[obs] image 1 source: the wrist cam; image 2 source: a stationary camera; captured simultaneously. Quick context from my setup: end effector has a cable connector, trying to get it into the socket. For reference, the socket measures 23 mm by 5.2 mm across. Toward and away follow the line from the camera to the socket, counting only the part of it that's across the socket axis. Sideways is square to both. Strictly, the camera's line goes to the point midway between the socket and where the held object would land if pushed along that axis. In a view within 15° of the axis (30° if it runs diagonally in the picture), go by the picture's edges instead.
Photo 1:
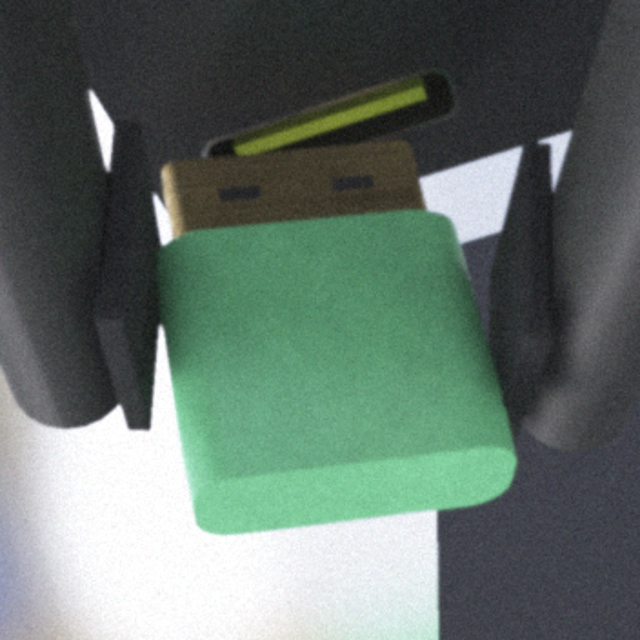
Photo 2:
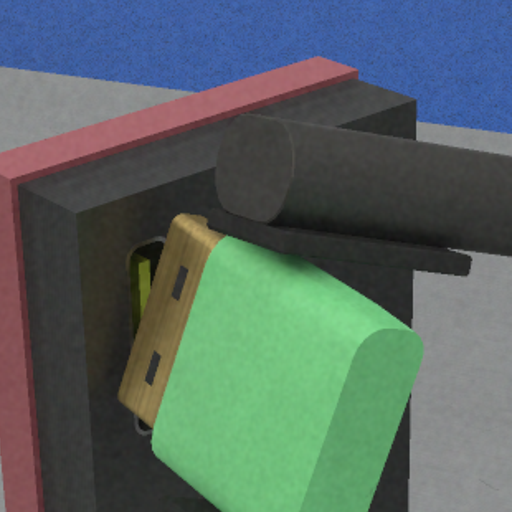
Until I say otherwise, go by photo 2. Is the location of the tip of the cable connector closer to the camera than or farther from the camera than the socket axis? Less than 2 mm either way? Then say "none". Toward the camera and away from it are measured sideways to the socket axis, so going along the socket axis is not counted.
closer
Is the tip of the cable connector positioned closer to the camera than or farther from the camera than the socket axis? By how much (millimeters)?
closer, 3.3 mm
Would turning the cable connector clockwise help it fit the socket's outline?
No.
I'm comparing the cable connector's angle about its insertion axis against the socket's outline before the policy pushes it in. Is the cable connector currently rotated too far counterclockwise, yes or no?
No.
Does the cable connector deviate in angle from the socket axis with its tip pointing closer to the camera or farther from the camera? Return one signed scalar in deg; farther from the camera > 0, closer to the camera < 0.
2.7
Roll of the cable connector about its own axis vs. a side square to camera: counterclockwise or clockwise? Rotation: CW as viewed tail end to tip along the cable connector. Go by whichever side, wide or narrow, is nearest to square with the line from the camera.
counterclockwise
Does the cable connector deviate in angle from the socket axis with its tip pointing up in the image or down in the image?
up
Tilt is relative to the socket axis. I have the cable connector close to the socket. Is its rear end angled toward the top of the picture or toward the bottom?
Bottom
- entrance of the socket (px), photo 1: (330, 129)
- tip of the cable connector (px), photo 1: (287, 167)
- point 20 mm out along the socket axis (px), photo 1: (352, 290)
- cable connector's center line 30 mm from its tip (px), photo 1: (345, 441)
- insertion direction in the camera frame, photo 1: [-0.12, -0.82, 0.57]
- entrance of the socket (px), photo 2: (152, 337)
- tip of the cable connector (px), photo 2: (161, 310)
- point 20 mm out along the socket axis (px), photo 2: (268, 401)
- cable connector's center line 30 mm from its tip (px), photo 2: (324, 430)
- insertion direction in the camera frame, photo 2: [-0.62, -0.33, 0.71]
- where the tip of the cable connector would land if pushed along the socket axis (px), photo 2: (146, 302)
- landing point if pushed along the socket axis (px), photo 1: (285, 148)
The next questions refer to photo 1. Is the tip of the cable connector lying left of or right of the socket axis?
left
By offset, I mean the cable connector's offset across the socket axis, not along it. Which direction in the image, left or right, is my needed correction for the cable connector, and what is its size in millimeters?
Right, 4.3 mm
